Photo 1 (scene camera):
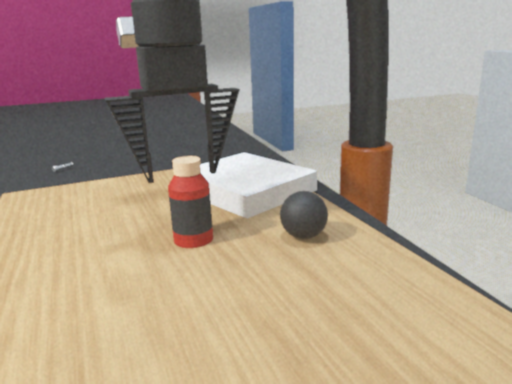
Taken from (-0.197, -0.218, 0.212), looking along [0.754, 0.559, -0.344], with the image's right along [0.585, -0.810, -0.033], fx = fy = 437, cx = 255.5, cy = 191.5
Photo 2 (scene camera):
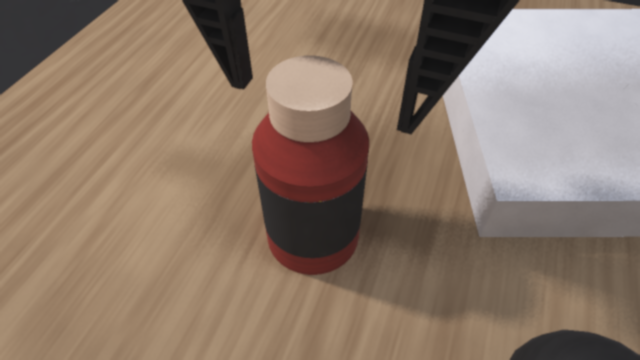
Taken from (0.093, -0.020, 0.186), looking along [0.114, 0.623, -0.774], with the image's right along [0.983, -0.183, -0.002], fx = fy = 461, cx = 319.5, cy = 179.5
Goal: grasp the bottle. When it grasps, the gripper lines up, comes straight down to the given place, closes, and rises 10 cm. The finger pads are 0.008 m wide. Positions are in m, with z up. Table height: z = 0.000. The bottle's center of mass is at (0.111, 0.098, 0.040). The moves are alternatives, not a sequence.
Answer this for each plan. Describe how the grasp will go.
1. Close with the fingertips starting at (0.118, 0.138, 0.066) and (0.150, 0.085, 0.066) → The fingers miss it, and close on air.
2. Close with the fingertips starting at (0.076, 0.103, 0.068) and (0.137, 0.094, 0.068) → It's held firmly, and lifts cleanly.
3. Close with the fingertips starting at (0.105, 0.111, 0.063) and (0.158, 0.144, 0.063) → A finger hits the bottle on the way in.
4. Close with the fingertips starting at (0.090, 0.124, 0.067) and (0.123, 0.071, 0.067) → It's held firmly, and lifts cleanly.
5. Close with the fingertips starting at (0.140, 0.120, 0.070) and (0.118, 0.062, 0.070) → It slips out as the fingers close.
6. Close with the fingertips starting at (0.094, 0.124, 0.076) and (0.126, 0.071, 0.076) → It's held firmly, and lifts cleanly.
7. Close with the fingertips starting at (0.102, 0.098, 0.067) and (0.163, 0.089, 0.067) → A finger hits the bottle on the way in.
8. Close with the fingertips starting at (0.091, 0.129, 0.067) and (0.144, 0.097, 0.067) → It slips out as the fingers close.
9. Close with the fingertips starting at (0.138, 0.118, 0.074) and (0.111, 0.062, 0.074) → It slips out as the fingers close.
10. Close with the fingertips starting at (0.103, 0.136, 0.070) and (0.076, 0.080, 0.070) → The fingers miss it, and close on air.
